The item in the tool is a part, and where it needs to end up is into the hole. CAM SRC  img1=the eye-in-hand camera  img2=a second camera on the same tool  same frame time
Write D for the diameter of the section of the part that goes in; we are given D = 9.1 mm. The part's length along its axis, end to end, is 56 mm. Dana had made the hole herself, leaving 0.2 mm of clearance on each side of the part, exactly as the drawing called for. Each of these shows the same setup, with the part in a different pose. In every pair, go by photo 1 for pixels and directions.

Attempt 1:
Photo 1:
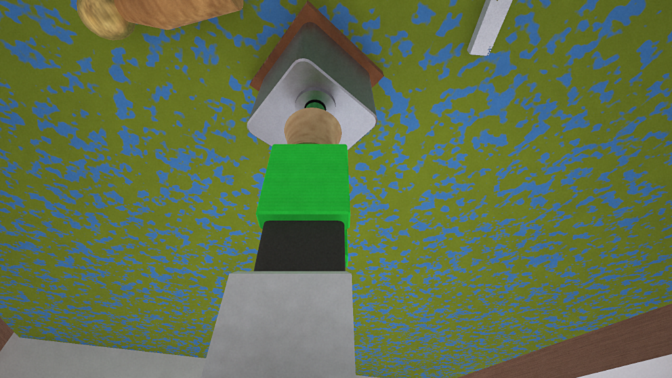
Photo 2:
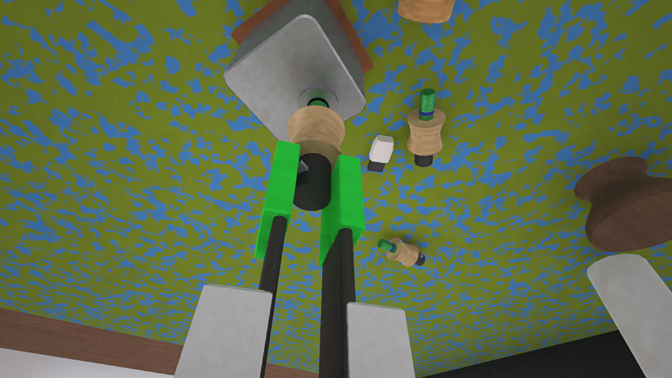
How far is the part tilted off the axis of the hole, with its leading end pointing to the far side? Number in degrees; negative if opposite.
0
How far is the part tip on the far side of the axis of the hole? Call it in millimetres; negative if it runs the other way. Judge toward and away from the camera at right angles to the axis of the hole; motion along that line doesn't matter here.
0.0
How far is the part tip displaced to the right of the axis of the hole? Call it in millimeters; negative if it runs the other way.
0.0
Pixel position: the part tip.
(315, 110)
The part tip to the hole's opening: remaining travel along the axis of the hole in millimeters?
1.3 mm

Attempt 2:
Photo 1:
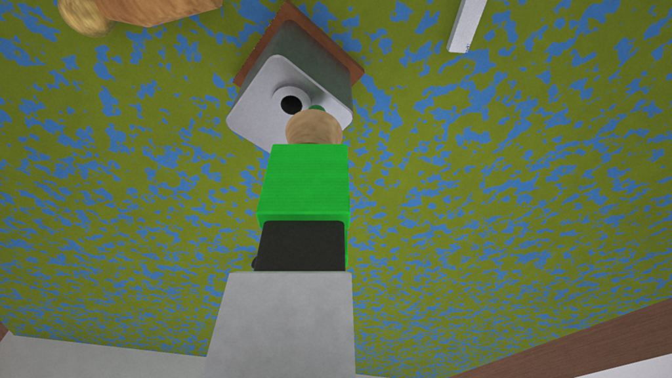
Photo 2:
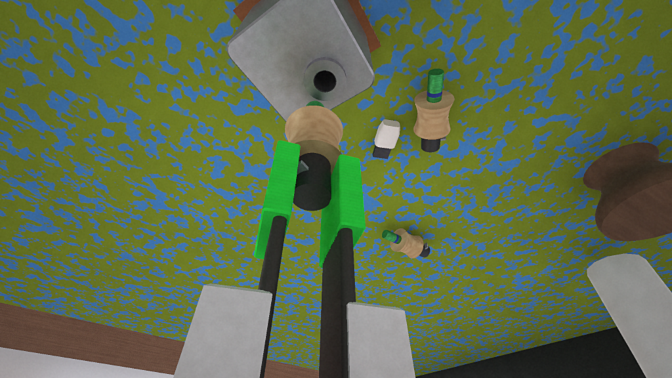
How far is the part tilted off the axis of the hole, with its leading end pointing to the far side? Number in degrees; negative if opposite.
1
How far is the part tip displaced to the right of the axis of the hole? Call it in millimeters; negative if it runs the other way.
12.0
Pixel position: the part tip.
(316, 113)
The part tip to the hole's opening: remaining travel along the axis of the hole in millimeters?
4.6 mm

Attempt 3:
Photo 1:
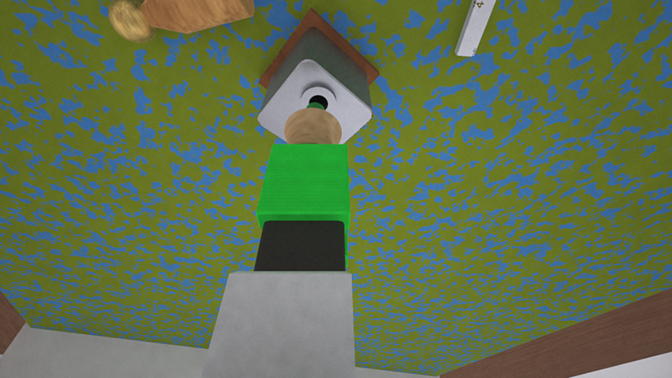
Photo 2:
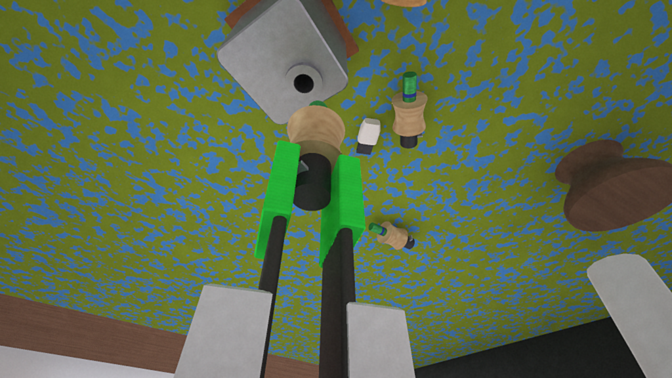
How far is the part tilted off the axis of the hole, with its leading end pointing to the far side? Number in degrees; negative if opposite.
0
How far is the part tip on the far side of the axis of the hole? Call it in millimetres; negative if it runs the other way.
-8.1
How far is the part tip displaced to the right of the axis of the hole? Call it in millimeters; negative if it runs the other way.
-1.3
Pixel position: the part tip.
(315, 110)
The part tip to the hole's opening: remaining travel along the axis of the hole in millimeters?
20.6 mm

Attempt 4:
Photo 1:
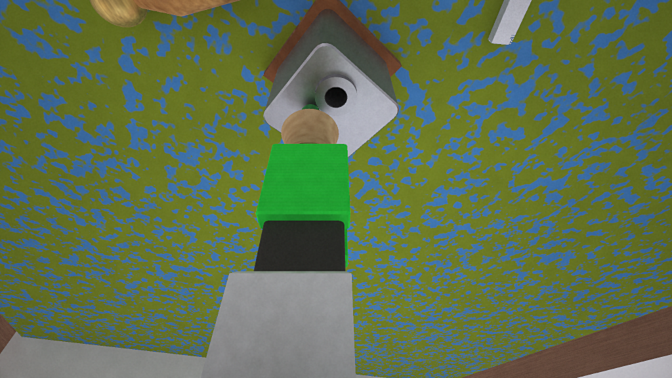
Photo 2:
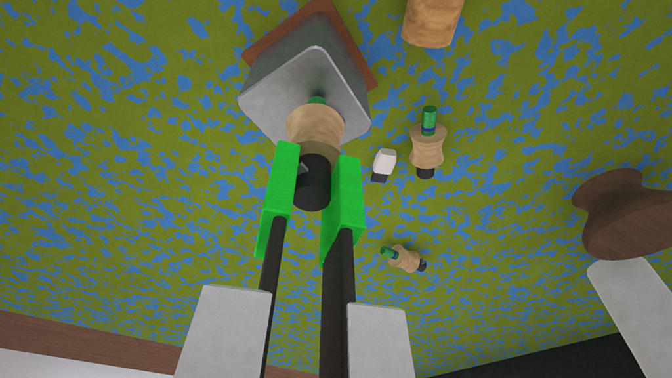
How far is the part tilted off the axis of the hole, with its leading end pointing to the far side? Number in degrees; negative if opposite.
1
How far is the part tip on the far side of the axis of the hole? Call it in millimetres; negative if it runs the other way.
8.4
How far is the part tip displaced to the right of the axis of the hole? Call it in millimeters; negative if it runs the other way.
-11.1
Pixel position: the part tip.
(310, 112)
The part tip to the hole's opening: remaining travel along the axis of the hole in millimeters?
0.4 mm
